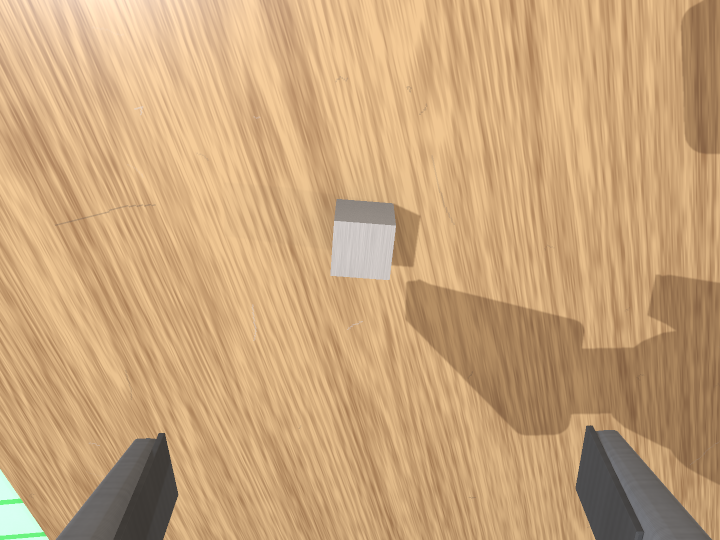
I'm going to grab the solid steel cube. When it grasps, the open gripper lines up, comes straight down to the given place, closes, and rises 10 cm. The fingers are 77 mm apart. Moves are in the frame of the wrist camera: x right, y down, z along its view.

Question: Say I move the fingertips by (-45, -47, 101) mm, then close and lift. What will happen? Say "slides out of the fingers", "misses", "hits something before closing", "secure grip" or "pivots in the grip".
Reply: hits something before closing

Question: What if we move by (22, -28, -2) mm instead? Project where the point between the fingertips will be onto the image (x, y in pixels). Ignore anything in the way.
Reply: (492, 315)

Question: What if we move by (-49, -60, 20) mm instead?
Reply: (152, 161)
